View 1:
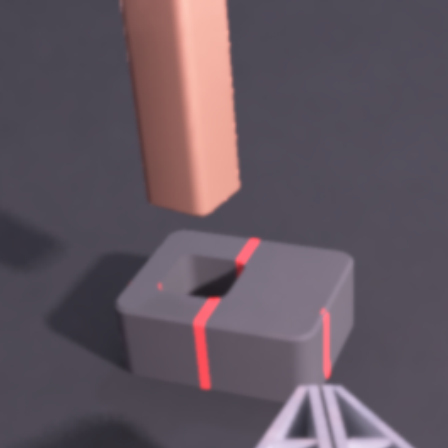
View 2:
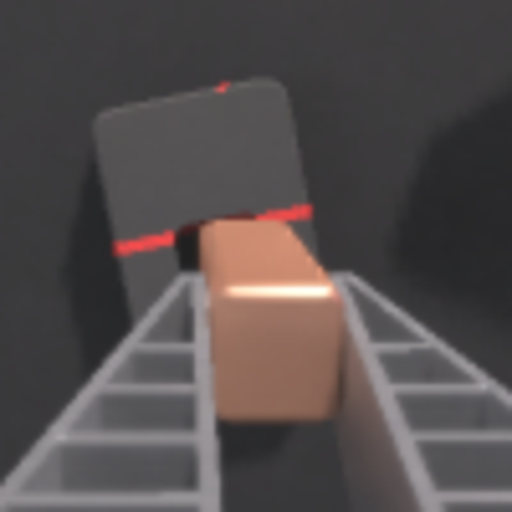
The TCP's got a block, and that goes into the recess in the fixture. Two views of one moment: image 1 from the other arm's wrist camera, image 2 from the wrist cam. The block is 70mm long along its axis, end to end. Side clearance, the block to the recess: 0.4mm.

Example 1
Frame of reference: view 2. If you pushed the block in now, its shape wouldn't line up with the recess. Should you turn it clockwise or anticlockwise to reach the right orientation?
Turn it anticlockwise.

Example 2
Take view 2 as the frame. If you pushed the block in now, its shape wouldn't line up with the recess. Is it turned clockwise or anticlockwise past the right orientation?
It's turned clockwise past it.

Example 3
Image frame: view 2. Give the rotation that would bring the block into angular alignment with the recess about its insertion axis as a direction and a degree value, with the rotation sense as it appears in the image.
anticlockwise 11.3 deg

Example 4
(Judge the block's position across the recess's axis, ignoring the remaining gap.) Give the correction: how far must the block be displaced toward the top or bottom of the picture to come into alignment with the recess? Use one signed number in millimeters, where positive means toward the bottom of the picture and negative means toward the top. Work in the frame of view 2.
+1.9 mm

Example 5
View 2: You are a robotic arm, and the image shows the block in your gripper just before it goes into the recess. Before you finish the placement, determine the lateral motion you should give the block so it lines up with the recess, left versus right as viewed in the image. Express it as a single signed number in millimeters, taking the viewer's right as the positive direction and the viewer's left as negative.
-2.7 mm
